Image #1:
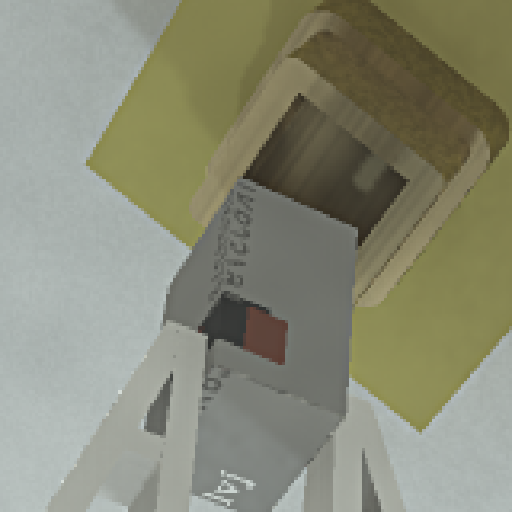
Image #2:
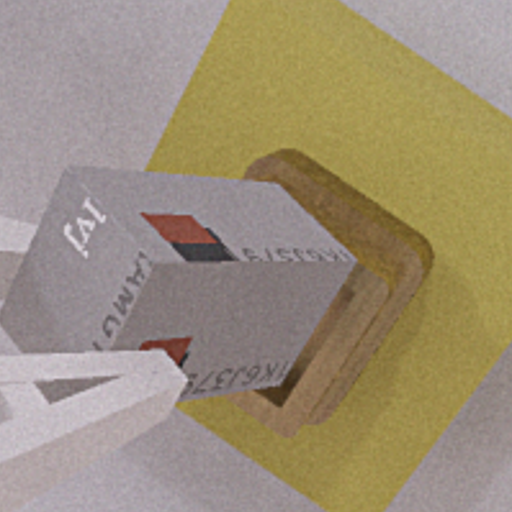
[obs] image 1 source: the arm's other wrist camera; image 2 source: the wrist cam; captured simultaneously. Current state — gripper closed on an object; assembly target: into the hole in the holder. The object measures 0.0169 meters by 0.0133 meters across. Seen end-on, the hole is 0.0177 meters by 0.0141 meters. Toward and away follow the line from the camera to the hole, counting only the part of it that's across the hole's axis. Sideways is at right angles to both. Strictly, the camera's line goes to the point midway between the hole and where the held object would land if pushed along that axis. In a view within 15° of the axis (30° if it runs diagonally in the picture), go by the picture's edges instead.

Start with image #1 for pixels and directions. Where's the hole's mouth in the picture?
(312, 196)
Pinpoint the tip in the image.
(262, 257)
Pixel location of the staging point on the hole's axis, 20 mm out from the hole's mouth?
(224, 283)
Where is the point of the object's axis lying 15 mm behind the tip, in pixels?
(249, 358)
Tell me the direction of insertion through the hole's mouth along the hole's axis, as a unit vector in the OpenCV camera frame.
[0.35, -0.48, 0.80]
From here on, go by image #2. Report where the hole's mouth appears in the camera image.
(266, 317)
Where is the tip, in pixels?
(279, 284)
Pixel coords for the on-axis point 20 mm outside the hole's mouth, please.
(188, 383)
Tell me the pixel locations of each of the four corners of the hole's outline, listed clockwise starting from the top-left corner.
(250, 219), (356, 292), (280, 409), (181, 340)
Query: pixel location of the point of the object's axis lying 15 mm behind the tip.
(173, 289)
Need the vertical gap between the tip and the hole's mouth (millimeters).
4.7
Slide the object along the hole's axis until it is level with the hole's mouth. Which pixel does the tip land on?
(294, 272)
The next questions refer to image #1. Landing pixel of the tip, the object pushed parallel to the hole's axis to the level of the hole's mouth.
(281, 237)
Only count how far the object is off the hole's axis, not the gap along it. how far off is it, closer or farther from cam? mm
farther, 6.6 mm
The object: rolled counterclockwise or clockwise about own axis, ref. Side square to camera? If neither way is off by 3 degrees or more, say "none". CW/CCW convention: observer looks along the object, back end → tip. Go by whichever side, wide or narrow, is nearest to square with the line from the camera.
clockwise
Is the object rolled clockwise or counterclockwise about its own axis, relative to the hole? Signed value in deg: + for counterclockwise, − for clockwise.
+1
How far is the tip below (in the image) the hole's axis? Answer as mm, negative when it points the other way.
+0.8
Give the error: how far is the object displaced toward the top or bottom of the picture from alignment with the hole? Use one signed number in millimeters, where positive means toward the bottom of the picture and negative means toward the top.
+0.8 mm
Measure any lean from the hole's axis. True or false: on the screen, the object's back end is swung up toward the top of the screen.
False
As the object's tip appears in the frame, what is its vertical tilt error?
Tip tilted up
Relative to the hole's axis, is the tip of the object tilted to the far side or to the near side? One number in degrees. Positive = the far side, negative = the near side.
+3
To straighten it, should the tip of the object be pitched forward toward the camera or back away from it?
The tip should be pitched forward toward the camera.
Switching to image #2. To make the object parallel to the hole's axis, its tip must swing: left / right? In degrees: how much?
20 degrees left
